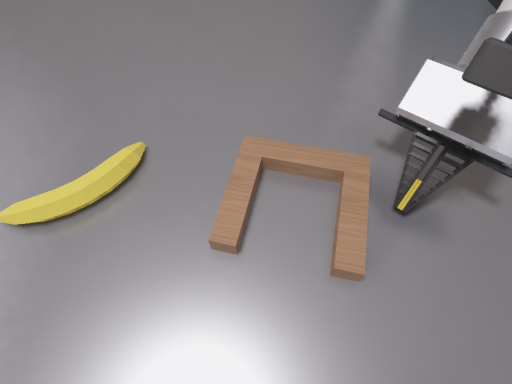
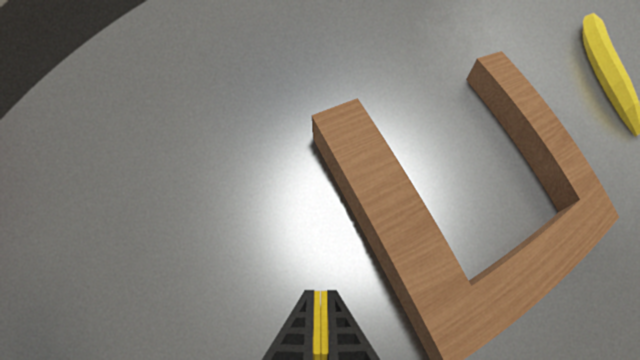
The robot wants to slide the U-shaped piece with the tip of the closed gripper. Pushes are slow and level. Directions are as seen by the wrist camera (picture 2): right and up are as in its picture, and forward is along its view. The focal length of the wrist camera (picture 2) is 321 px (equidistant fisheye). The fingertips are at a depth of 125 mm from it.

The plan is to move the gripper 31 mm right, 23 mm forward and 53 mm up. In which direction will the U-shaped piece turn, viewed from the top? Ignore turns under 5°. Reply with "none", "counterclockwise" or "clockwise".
clockwise

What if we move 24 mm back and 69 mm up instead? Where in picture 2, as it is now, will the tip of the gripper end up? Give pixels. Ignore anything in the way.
[320, 113]
